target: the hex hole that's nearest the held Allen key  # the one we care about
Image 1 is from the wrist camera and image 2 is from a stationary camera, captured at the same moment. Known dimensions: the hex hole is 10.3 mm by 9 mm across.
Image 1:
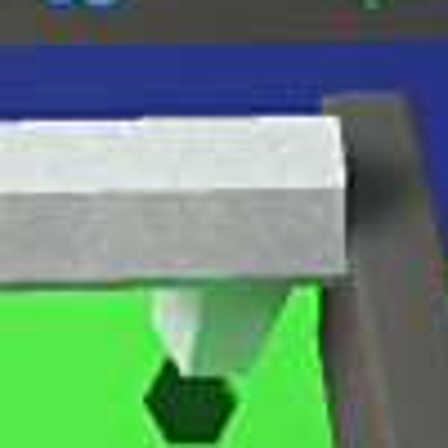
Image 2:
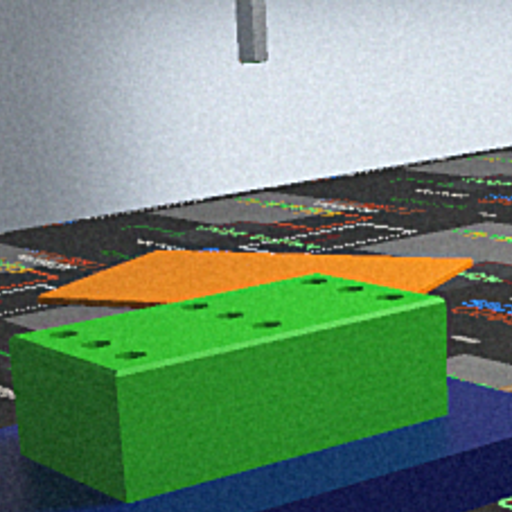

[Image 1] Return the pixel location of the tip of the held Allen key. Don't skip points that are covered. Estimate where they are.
(215, 319)
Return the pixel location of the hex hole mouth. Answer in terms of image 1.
(191, 399)
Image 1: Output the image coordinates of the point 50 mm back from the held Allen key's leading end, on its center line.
(246, 215)
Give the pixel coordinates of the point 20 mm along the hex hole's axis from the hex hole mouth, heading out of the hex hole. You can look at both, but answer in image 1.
(197, 383)
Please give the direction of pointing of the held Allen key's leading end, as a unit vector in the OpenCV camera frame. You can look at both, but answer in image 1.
[-0.02, 0.39, 0.92]
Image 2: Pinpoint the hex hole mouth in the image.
(266, 324)
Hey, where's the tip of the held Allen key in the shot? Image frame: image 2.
(253, 62)
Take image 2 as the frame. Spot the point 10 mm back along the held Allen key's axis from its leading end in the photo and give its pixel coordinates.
(251, 26)
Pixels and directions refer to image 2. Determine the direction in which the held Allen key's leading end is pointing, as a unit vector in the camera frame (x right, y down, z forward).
[0.07, 0.94, 0.34]
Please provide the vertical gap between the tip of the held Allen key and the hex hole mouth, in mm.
77 mm
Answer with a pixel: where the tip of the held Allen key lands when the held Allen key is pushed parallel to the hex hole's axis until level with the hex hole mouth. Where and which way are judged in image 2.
(267, 324)
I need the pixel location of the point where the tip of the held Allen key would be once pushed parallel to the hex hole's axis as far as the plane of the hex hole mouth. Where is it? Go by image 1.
(189, 400)
